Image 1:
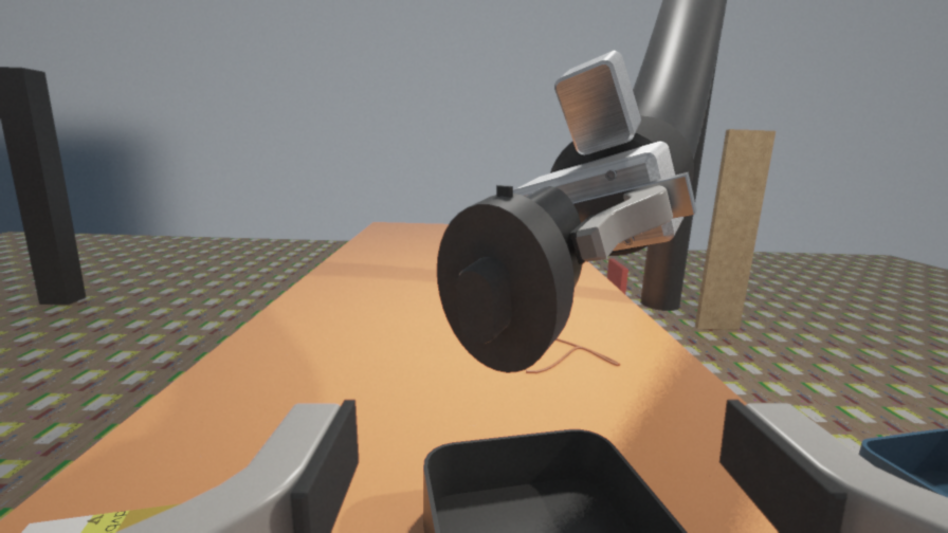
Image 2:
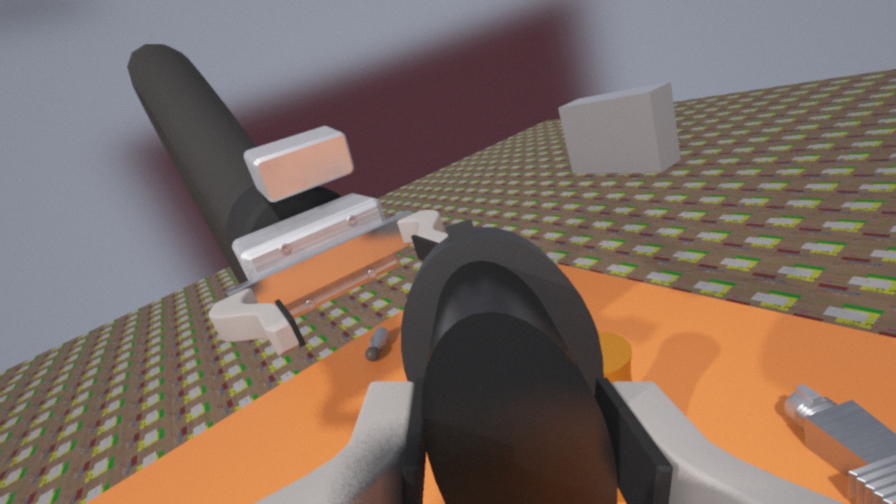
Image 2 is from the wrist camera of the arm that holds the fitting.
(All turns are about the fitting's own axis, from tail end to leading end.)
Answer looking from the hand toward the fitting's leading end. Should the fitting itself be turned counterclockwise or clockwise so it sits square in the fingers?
Clockwise

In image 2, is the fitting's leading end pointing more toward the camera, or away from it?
Away
